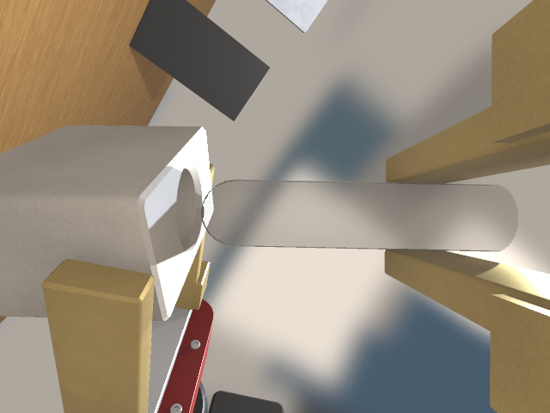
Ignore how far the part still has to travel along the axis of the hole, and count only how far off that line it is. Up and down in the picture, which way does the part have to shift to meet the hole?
Up
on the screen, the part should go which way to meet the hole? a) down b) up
b
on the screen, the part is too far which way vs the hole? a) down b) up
a
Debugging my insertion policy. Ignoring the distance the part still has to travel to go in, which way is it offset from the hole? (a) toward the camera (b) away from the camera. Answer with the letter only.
b
